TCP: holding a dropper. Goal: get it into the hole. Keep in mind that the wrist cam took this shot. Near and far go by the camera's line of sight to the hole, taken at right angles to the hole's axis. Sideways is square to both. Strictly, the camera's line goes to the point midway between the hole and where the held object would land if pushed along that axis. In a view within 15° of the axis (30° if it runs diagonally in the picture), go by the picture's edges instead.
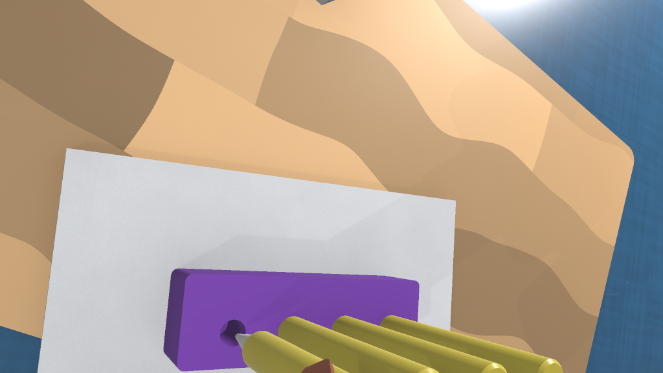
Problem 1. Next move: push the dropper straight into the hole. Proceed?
Yes. It's lined up and straight, so guide it straight in.

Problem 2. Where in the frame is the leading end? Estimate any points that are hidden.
[237, 336]

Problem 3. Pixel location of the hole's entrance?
[233, 333]

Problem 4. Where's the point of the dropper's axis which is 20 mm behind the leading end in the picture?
[258, 349]

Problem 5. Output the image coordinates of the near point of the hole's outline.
[222, 326]

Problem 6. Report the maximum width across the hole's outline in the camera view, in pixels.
28

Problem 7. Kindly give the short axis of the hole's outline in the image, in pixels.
25

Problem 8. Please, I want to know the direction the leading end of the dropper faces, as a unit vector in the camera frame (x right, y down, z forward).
[-0.49, 0.06, 0.87]

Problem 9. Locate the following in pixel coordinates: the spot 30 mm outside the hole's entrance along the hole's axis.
[264, 352]

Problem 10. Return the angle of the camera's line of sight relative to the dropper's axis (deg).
23

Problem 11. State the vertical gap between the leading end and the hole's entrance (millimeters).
5.6

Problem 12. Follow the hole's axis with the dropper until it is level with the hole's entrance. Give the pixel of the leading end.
[232, 333]
